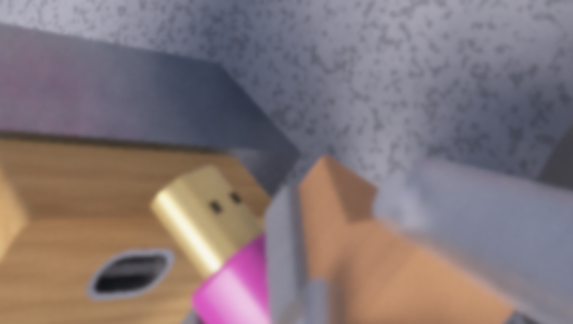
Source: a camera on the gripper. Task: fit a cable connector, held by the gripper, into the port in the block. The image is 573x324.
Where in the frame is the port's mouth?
(131, 273)

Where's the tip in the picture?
(182, 184)

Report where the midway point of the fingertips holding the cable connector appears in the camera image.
(275, 283)

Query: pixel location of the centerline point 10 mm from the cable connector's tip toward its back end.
(234, 251)

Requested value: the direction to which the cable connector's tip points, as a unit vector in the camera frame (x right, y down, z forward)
[-0.63, -0.71, 0.33]

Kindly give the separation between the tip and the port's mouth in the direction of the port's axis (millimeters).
1.9

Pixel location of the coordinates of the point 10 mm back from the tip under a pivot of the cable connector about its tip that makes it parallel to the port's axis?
(229, 244)

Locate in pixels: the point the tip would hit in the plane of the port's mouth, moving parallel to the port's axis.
(174, 173)

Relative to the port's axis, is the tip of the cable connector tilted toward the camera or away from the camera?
Toward

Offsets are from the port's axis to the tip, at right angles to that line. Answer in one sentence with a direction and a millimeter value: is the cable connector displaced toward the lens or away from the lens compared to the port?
It is displaced 13.2 mm toward the lens.

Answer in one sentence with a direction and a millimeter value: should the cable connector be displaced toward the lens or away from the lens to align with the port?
It should be displaced 13.2 mm away from the lens.
